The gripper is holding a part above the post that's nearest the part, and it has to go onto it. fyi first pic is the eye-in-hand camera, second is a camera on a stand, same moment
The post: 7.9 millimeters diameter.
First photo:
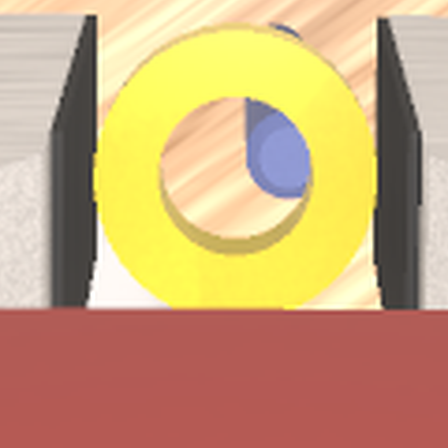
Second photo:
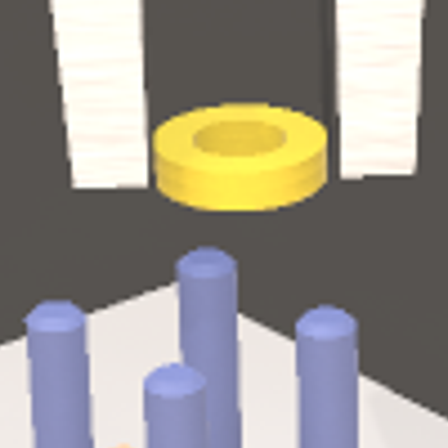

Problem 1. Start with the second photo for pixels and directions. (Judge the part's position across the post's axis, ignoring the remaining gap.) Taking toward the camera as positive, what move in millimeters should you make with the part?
-2.1 mm
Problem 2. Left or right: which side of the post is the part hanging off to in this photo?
right
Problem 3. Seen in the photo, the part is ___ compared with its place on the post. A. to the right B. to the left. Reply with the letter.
A
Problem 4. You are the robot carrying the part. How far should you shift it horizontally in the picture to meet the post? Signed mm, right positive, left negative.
-4.9 mm
